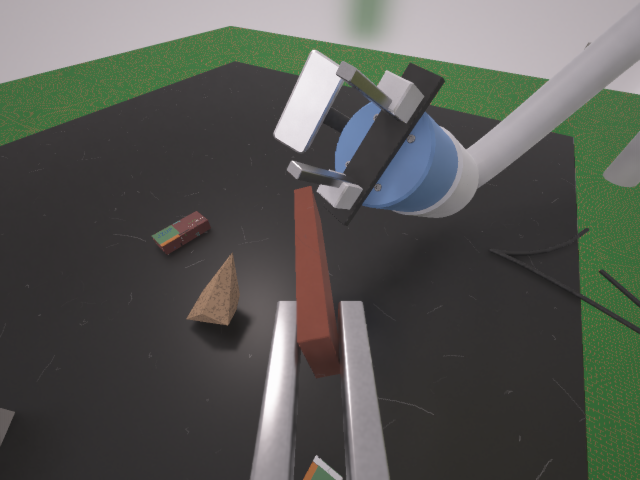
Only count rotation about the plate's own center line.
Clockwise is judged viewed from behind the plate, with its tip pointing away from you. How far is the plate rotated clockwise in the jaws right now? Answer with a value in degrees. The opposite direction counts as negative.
-13
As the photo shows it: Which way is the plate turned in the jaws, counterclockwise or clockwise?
Counterclockwise
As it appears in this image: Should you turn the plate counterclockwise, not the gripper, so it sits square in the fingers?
No
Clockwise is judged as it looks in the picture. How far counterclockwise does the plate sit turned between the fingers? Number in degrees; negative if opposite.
13
